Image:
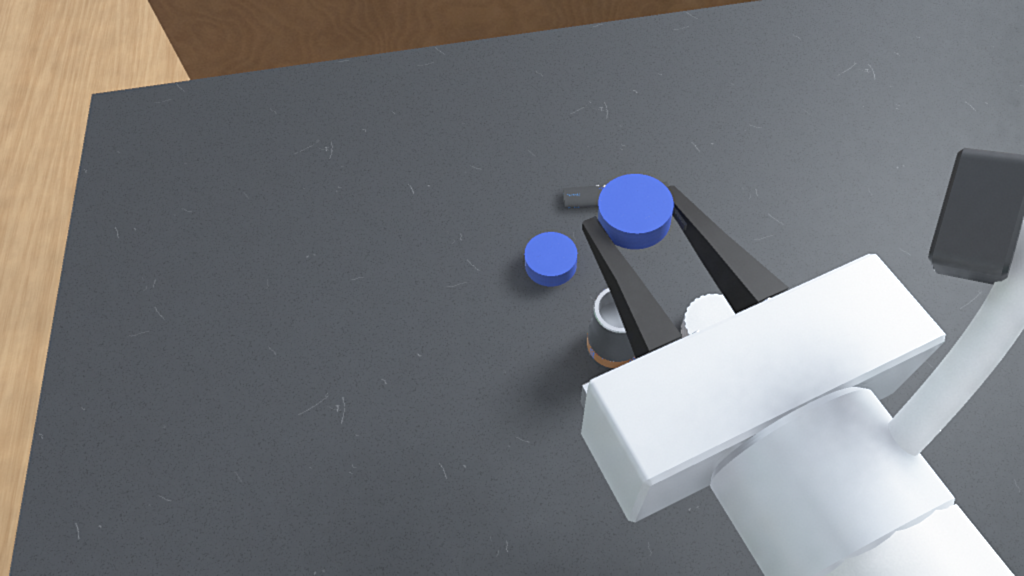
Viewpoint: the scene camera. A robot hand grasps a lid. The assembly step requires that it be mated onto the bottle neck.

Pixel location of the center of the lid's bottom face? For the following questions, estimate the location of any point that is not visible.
[634, 220]

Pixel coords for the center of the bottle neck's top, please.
[620, 308]

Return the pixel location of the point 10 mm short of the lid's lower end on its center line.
[635, 207]

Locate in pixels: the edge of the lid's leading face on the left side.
[598, 215]

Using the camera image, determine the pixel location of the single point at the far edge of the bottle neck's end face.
[624, 286]

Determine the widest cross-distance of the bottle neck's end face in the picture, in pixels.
53

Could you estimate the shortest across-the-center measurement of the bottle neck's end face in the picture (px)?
45

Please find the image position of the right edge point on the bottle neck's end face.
[647, 312]

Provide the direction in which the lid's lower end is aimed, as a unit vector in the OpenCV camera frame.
[0.08, 0.51, 0.85]

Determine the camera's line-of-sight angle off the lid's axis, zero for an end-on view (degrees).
36

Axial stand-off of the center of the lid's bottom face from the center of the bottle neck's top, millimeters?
85.1 mm

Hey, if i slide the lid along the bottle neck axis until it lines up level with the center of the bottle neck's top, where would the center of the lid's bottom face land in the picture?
[619, 307]

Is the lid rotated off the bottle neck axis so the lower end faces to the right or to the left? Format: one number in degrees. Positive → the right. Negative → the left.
+2

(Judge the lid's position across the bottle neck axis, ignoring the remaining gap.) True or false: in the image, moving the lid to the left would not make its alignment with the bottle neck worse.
False

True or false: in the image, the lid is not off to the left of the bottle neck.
False
